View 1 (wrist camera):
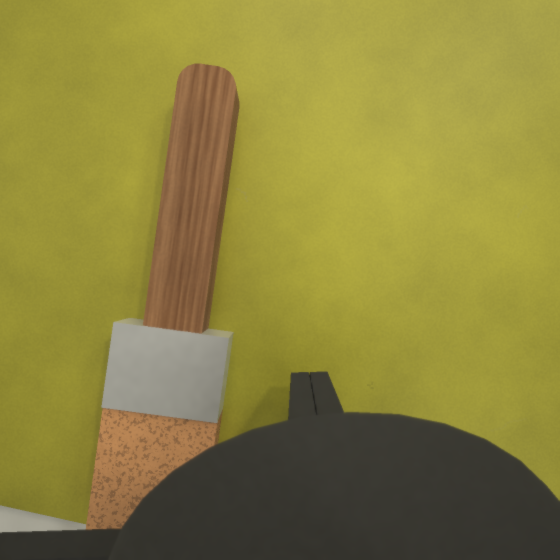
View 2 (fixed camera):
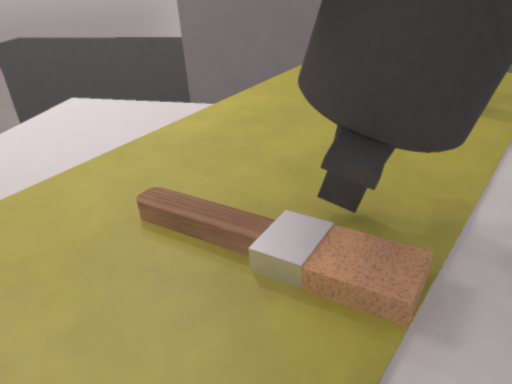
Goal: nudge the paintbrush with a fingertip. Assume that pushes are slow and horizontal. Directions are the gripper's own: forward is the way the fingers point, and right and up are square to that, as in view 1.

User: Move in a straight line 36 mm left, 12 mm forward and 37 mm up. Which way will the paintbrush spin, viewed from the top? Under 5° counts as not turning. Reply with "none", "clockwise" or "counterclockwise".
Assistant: counterclockwise
